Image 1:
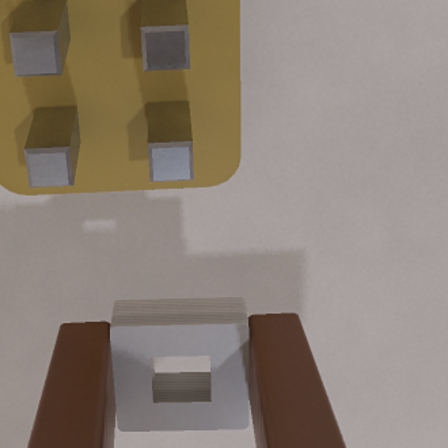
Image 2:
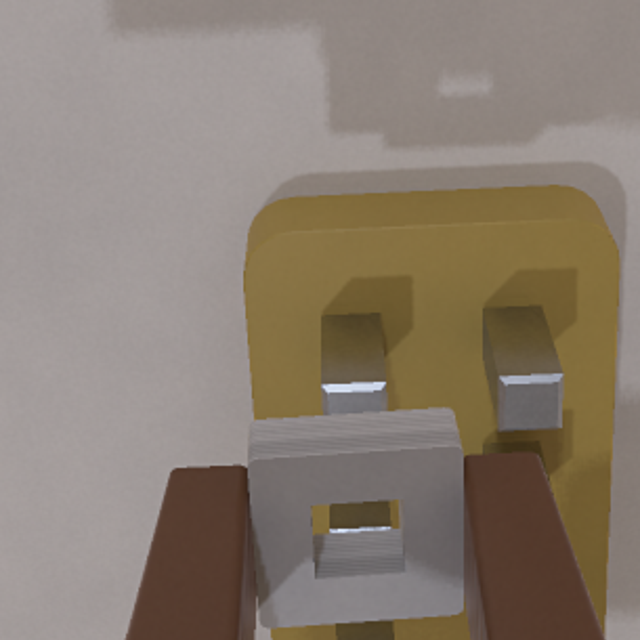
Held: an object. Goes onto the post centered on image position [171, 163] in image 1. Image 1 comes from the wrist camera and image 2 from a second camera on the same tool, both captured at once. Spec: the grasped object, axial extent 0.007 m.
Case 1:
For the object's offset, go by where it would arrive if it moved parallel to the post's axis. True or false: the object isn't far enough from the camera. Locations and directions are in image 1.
False
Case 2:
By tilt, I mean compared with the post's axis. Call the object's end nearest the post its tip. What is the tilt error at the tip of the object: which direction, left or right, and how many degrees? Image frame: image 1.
Right, 2°
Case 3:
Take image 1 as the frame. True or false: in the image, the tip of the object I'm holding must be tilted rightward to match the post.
False
